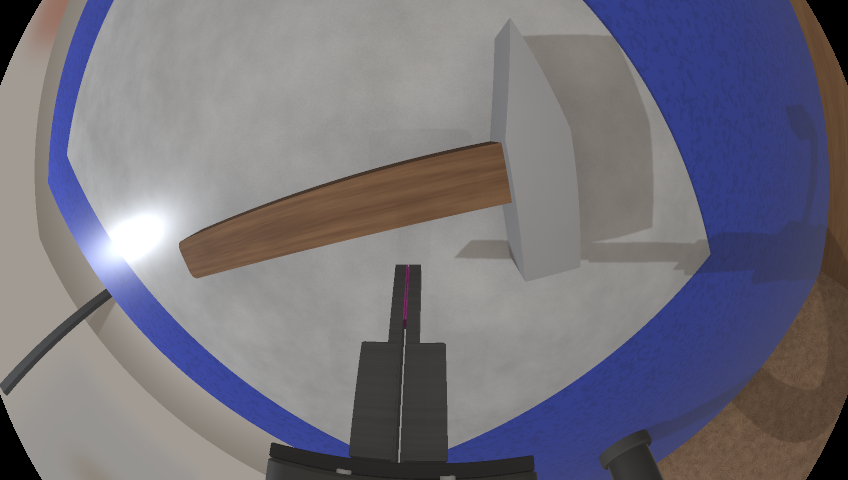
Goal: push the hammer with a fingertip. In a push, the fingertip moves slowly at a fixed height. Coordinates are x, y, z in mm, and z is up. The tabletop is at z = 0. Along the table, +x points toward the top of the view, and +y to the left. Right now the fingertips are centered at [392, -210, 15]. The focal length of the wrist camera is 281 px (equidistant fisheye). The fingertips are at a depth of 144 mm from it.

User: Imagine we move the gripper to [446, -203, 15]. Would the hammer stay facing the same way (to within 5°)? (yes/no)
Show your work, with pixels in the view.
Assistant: The push goes from [408, 270] to [392, 165].
In the view, it goes mostly up.
The center of mass is at [510, 176].
The push's line passes left of the center of mass.
Pushing up, left of the center of mass, turns it clockwise.
Answer: no

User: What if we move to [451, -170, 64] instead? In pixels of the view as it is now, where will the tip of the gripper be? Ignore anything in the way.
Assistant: [269, 171]

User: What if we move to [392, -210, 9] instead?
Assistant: [409, 265]

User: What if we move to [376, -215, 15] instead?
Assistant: [417, 296]

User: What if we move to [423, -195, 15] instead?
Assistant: [375, 213]

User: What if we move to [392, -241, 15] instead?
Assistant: [468, 270]
